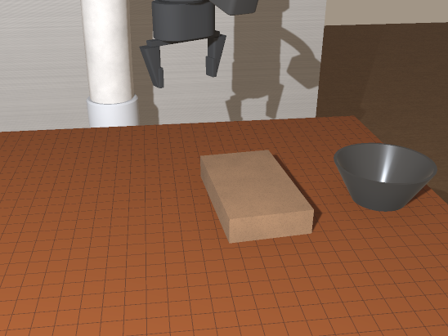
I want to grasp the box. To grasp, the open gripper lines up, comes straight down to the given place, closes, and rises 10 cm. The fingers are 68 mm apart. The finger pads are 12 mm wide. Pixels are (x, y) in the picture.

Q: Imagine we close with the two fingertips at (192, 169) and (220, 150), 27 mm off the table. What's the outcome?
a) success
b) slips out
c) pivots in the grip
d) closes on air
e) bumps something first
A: b
